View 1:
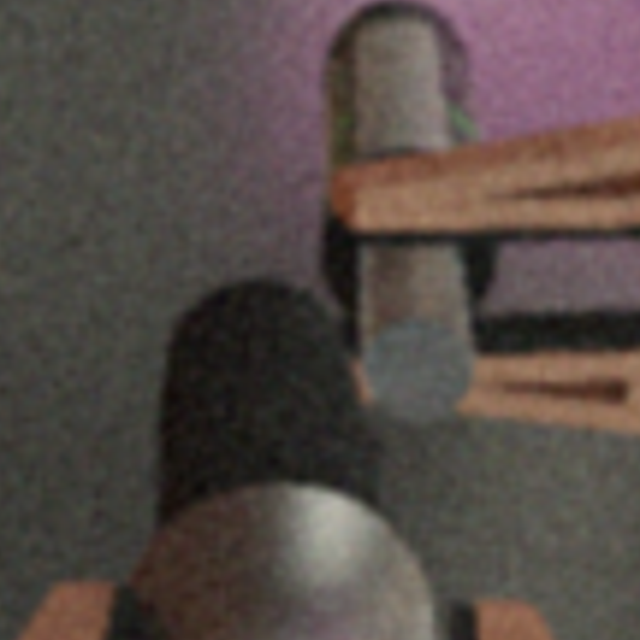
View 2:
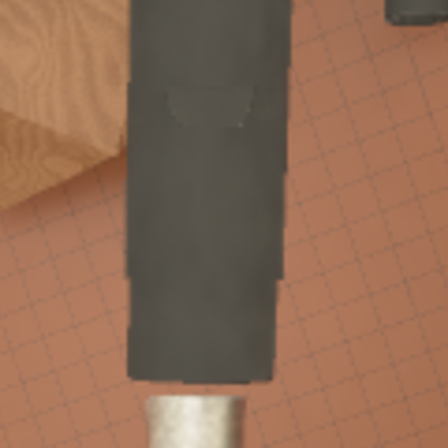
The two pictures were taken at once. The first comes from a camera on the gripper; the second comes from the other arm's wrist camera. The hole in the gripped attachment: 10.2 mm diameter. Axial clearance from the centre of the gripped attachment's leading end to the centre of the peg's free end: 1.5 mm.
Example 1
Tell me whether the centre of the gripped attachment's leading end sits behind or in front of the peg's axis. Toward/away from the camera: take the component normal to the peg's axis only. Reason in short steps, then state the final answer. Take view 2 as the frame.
View 2: leading end at [200, 379], peg at [197, 396]
View 1: leading end at [257, 362], peg at [418, 370]
Let g be the gap along the axis, d the offset away from view 2's camera, and s the offset to the right in view 2
s ≈ 0.3 mm
In view 2 it looks 1.8 mm out along the axis: 1.0 g + 0.02 d = 1.8
In view 1 it looks -13.5 mm across the axis (right is positive): -0.99 d + 0.15 s = -13.5
Solving: g = 1.5 mm, d = 13.7 mm
Answer: behind
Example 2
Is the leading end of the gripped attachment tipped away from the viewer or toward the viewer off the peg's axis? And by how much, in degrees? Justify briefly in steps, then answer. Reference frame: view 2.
If it were straight, the gripped attachment would be seen about 90° from end-on
It's seen about 86° from end-on
Its tail end leans 90 - 86 = 4° toward the viewer, so its leading end points away from the viewer
Answer: away, 4 degrees
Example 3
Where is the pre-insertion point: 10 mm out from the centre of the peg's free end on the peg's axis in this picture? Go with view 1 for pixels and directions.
[421, 411]
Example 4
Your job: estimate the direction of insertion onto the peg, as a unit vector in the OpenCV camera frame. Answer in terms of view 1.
[0.07, -0.39, 0.92]
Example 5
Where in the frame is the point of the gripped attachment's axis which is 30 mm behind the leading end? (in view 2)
[208, 84]
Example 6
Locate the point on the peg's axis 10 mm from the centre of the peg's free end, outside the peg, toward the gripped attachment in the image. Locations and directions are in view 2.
[199, 292]
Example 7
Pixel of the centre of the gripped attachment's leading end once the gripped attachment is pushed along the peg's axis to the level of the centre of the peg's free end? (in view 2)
[200, 393]
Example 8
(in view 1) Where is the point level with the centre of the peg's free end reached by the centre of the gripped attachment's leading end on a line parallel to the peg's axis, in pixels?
[257, 356]
